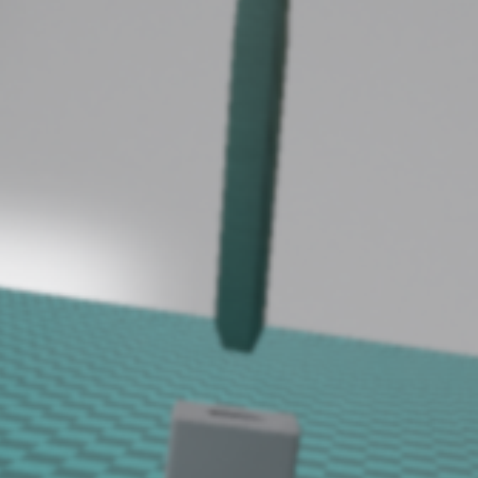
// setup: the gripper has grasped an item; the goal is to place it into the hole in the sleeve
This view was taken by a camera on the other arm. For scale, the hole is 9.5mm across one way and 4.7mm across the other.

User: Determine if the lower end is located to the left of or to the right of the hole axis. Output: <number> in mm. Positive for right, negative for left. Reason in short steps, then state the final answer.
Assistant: Lower end at [237, 350], hole at [236, 415]
Gap along the axis ≈ 11.2 mm
Pushed straight in, it lands at [228, 421]
Its miss has a component of 7.4 px left
Scale that way ≈ 6.36 px/mm
Offset = 7.4 / 6.36 = 1.2 mm
Answer: -1.2

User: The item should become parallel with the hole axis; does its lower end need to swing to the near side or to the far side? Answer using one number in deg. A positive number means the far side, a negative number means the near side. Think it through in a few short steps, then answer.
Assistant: If it were straight, the item would be seen about 83° from end-on
It's seen about 75° from end-on
Its top leans 83 - 75 = 8° to the near side, so its lower end points to the far side
Answer: -8

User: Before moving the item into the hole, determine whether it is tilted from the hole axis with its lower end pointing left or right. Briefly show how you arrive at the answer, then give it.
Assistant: Lower end at [237, 350]
30 mm back along its center line: [252, 146]
If it were straight, that would be at [263, 146]
The difference has a component of 10.8 px left
At about 6.92 px/mm, that's 10.8 / 6.92 = 1.6 mm
Its top leans asin(1.6 / 30) = 3° that way, so its lower end points right
Answer: right

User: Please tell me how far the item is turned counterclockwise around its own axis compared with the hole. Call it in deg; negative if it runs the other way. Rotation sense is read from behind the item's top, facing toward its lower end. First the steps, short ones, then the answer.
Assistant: Across its lower end, its midline runs from [223, 347] to [251, 353]
Matched to the hole, that would run from [221, 349] to [253, 351]
So it's rolled about 25° clockwise
Answer: -25

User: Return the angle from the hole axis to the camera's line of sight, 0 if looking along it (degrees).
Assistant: 80

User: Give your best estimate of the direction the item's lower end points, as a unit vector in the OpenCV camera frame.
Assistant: [-0.08, 0.92, 0.39]
